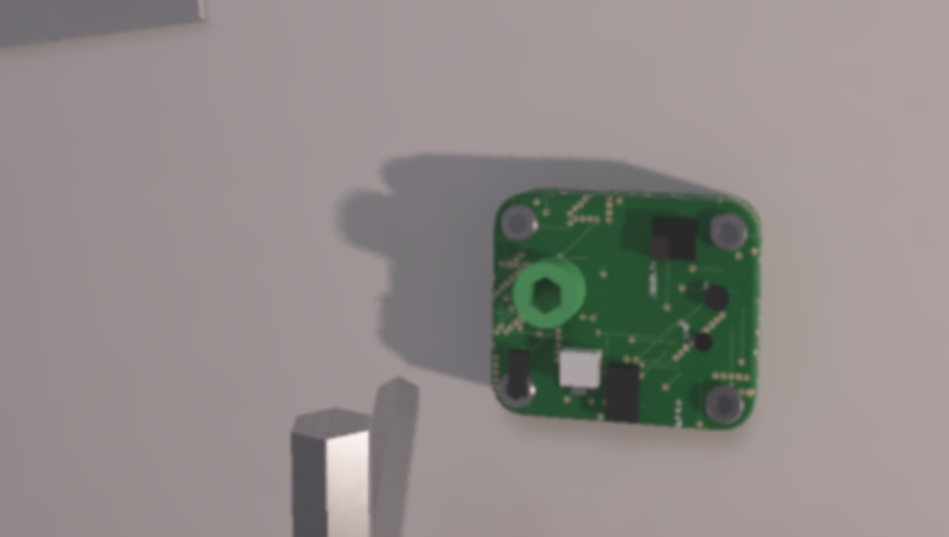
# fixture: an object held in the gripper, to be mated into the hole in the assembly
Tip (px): [398, 397]
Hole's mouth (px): [544, 295]
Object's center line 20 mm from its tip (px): [389, 456]
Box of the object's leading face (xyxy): [378, 376, 419, 418]
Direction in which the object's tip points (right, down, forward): [-0.03, -0.13, 0.99]
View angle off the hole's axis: 15°
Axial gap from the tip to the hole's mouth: 65 mm
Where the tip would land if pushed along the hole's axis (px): [508, 314]
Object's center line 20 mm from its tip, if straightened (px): [347, 435]
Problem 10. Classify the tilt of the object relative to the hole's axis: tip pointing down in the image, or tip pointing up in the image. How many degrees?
7° up
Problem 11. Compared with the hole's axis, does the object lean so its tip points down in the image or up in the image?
Up
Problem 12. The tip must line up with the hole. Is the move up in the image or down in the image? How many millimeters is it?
4 mm up
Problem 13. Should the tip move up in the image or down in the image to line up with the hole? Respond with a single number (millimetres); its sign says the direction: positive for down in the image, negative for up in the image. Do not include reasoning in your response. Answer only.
-4
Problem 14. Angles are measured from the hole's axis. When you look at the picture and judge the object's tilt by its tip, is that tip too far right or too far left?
The tip is too far left.
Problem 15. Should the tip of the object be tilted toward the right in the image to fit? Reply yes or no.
yes
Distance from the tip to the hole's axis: 8 mm
